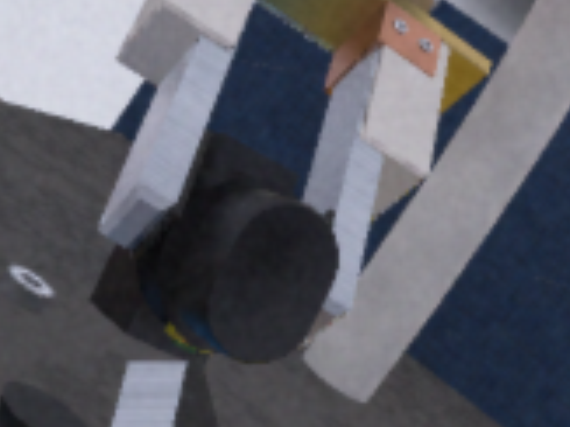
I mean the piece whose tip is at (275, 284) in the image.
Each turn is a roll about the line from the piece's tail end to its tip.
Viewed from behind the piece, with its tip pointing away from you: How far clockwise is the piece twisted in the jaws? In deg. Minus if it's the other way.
4
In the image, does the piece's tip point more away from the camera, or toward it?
Toward
